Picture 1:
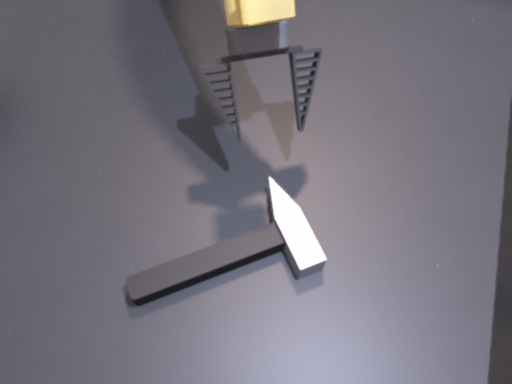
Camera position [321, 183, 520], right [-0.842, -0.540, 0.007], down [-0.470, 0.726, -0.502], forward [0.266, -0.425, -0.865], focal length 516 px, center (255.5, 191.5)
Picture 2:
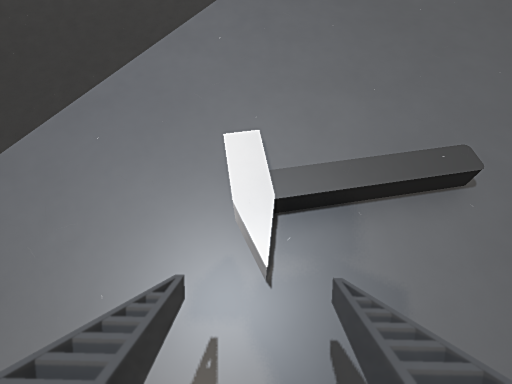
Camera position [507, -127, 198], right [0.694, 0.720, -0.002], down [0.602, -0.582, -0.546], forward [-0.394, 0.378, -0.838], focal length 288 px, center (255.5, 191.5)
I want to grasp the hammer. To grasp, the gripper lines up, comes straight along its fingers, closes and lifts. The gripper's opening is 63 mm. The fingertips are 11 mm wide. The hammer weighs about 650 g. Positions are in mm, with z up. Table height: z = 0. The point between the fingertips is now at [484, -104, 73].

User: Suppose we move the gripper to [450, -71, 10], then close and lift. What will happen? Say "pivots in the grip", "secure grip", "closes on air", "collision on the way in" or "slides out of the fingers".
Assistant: pivots in the grip

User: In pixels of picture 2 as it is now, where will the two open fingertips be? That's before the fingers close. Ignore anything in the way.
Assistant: [212, 242] and [302, 244]

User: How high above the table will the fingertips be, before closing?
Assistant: 10 mm

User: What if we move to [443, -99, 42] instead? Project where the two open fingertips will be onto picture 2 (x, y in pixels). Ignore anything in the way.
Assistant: [161, 243] and [269, 245]

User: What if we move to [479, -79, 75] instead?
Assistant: [220, 240] and [357, 243]
